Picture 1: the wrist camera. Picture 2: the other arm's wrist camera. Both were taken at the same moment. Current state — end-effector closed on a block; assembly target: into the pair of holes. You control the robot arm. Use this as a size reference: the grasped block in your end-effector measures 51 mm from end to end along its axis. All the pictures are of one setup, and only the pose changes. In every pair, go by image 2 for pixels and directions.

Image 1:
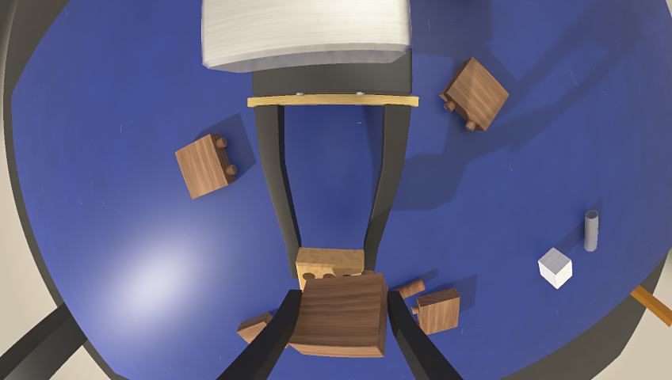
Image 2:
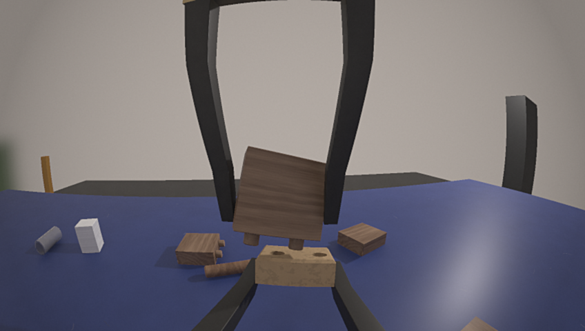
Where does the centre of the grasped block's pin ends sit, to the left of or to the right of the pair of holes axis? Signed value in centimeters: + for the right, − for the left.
-1.45

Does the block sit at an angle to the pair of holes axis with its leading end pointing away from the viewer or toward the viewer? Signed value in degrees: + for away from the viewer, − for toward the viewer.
-5.3

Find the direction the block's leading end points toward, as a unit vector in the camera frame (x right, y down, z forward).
[-0.14, 0.96, -0.23]

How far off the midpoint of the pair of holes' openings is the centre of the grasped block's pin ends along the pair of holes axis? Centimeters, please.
0.65 cm

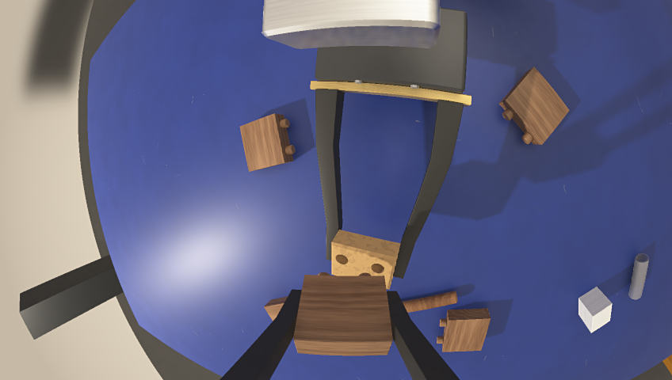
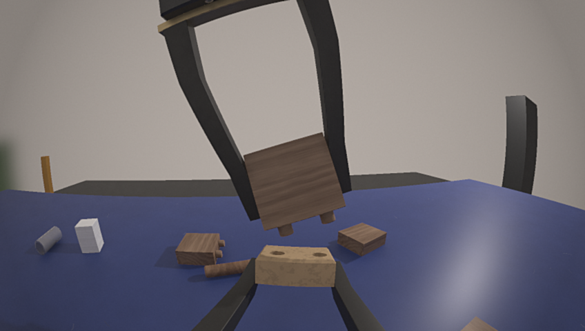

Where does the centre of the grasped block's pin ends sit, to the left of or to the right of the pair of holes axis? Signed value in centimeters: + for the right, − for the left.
0.51

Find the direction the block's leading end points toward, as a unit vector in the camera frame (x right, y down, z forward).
[0.29, 0.95, -0.13]

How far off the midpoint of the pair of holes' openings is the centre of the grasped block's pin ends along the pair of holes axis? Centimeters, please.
1.66 cm

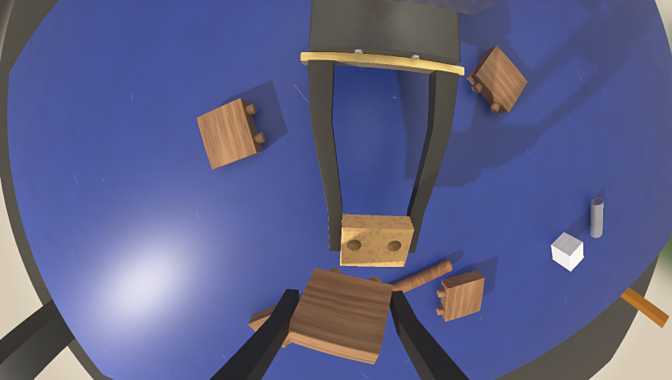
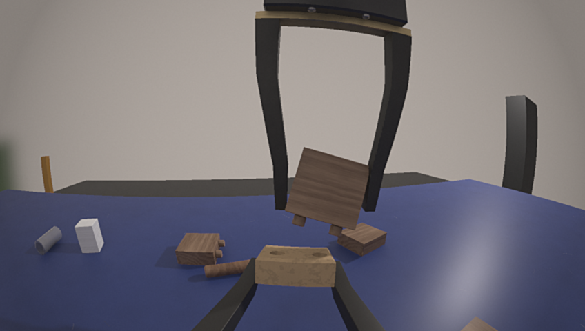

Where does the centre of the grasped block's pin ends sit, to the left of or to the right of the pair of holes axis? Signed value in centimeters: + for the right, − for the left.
1.06

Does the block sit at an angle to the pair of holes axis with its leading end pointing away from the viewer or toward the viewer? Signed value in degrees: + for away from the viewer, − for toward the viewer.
-5.7

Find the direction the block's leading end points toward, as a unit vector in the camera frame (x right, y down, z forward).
[-0.28, 0.94, -0.21]

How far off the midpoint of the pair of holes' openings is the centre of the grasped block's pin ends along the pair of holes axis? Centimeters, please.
1.27 cm
